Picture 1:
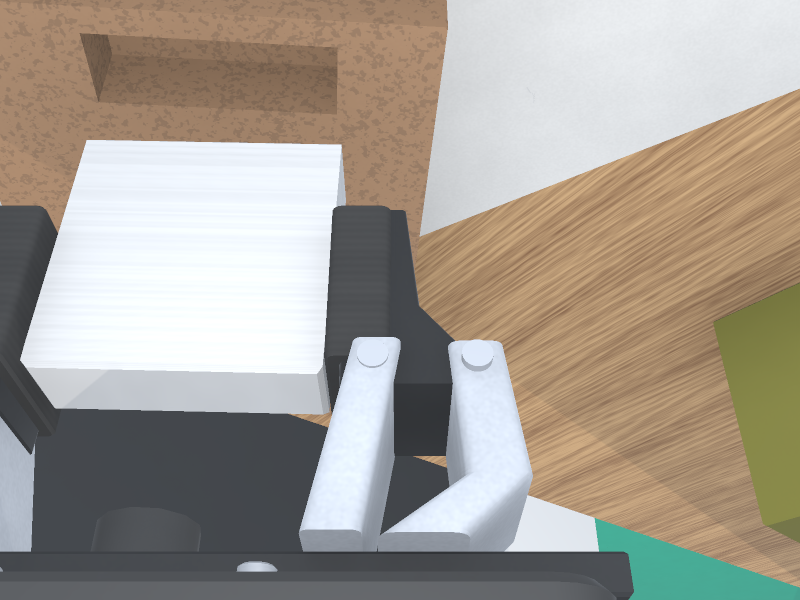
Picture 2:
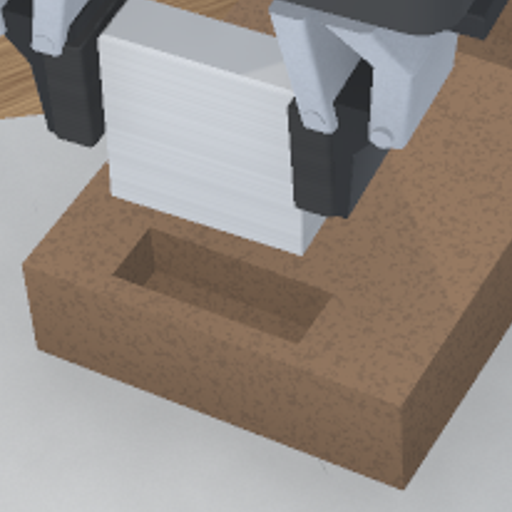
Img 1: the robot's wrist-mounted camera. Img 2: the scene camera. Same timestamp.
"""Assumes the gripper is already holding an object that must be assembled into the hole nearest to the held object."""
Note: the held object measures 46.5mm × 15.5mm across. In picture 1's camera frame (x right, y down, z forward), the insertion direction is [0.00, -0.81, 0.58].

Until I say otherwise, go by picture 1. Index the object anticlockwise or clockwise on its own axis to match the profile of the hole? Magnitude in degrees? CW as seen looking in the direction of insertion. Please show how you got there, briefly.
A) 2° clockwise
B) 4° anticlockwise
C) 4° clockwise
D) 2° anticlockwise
Across its leading end, its midline runs from (104,165) to (339,169)
Matched to the hole, that would run from (102,159) to (339,175)
So it's rolled about 4° anticlockwise
=> C
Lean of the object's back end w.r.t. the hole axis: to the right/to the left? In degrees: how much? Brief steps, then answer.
Leading end at (221,167)
30 mm back along its center line: (197,299)
If it were straight, that would be at (201,296)
The difference has a component of 3.0 px to the left
At about 6.02 px/mm, that's 3.0 / 6.02 = 0.5 mm
Its back end leans asin(0.5 / 30) = 1° that way, so its leading end points to the right
=> 1° left
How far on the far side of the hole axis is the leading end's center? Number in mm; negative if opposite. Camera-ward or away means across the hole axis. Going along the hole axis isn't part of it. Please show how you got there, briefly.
Picture 1: leading end at (221,167), hole at (214,75)
Picture 2: leading end at (221,205), hole at (222,284)
Let g be the gap along the axis, d the offset away from picture 1's camera, and s the offset to the right in picture 1
s ≈ 4.3 mm
In picture 1 it looks 16.3 mm out along the axis: 0.66 g + 0.75 d - 0.01 s = 16.3
In picture 2 it looks 1.6 mm across the axis (right is positive): 0.73 d - 0.69 s = 1.6
Solving: g = 17.7 mm, d = 6.3 mm
=> 6.3
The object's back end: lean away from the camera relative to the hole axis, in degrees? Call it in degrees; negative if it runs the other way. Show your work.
Leading end at (221,167)
30 mm back along its center line: (197,299)
If it were straight, that would be at (201,296)
The difference has a component of 3.6 px further from the camera
At about 3.34 px/mm, that's 3.6 / 3.34 = 1.1 mm
Its back end leans asin(1.1 / 30) = 2° that way, so its leading end points nearer to the camera
=> 2
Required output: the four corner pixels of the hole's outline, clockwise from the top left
(79,33), (337,47), (336,114), (98,102)
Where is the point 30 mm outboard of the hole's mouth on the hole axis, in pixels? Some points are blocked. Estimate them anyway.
(193,190)
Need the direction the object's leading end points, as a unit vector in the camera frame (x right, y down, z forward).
[0.03, -0.83, 0.56]
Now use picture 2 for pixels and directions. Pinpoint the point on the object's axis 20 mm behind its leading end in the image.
(218,139)
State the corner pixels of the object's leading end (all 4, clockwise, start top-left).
(145,157), (326,214), (300,255), (117,196)
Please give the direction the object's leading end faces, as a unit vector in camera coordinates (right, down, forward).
[-0.02, 0.69, 0.72]
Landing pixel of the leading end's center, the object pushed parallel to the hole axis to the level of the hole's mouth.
(226,260)
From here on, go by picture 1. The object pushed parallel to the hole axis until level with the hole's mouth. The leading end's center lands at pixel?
(231,104)
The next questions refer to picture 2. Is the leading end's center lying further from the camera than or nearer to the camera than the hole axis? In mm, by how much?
7.4 mm further
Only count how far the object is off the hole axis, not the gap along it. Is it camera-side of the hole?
No.
